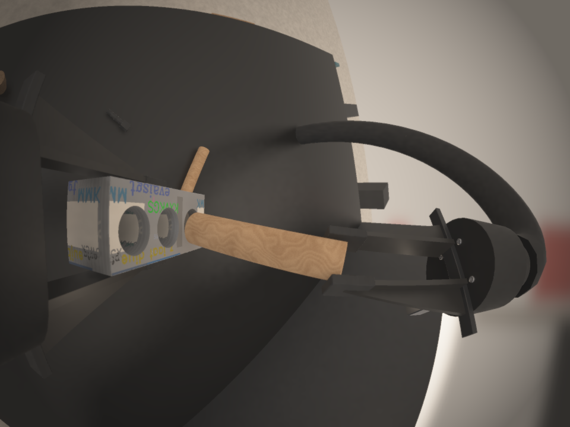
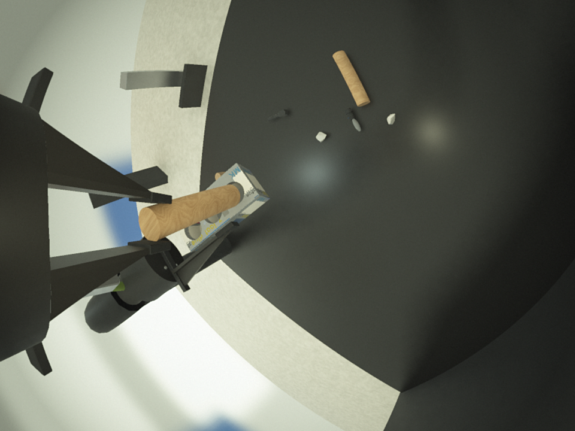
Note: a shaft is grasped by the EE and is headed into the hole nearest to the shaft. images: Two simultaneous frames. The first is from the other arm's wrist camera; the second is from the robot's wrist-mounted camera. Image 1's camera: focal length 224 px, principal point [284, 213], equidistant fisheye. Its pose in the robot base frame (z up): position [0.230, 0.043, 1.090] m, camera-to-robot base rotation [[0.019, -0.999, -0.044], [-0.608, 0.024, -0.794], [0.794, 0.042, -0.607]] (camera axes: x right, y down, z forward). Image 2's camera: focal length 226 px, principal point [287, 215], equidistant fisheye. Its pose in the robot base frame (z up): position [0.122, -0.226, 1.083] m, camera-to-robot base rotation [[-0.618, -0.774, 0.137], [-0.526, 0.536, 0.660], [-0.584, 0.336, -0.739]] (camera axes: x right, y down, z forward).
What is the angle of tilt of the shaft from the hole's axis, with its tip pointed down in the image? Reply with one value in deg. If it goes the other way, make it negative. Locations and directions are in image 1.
-9

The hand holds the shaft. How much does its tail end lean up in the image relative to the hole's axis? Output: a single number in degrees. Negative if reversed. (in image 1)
-9

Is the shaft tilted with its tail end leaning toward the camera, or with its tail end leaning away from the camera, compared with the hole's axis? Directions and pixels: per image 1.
toward

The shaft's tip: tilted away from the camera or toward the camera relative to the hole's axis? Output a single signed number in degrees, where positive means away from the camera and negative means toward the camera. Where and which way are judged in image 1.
14

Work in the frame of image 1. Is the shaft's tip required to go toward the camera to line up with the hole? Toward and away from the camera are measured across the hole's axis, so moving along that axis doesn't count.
no

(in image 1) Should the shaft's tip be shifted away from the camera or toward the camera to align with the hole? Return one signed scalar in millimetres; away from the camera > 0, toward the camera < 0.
3
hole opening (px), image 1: [192, 225]
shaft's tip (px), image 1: [195, 228]
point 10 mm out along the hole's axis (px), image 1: [203, 226]
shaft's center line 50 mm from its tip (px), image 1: [250, 242]
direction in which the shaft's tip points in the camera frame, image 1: [-0.93, -0.16, 0.32]
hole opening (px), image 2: [233, 193]
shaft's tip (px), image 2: [230, 195]
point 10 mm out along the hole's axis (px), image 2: [229, 192]
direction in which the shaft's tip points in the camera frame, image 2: [0.31, -0.25, 0.92]
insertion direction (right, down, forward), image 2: [0.20, 0.01, 0.98]
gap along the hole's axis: 5 mm
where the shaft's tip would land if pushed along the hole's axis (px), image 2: [232, 196]
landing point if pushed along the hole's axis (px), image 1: [190, 228]

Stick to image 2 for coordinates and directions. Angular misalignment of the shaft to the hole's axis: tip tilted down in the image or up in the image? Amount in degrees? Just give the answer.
up, 16 degrees

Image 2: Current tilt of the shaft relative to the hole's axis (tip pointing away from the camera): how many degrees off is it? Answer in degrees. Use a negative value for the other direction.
-3

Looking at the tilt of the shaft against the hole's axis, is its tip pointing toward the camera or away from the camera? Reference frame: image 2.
toward
